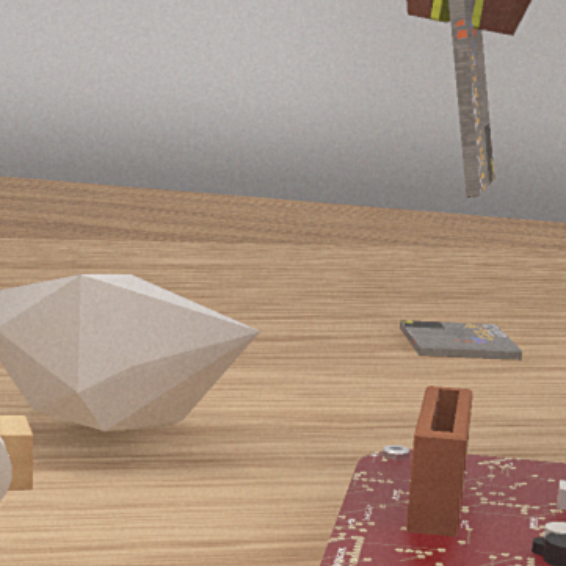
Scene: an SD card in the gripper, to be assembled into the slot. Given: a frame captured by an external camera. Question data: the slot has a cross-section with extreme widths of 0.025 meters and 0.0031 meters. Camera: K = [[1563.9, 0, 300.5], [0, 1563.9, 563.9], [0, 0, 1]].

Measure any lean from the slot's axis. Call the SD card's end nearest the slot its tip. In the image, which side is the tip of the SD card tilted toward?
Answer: Right
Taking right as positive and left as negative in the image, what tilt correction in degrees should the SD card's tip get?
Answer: -10.7°
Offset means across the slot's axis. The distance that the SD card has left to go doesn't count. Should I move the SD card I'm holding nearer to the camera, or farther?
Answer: I should move it nearer.
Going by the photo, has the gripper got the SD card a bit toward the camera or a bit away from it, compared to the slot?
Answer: A bit away from the camera, 28.3 mm.
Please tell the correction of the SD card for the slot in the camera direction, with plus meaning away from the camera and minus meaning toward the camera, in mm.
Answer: -28.3 mm
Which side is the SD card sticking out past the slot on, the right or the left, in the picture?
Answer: right
